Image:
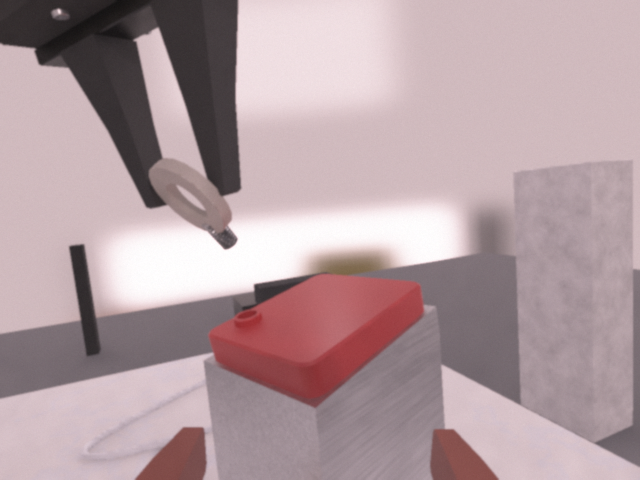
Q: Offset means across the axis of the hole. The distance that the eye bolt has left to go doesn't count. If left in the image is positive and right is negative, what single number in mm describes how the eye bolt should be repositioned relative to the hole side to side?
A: +1.1 mm
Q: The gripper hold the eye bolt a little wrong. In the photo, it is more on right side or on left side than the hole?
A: Right side
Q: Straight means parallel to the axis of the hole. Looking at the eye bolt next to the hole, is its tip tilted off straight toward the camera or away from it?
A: Its tip is tilted off away from the camera.
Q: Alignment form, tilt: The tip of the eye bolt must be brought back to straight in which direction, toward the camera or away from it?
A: The tip must be brought back 20° toward the camera.
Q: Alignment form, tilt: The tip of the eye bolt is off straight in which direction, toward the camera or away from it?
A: The tip is off straight by 20° away from the camera.
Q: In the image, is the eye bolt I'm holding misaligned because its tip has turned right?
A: Yes
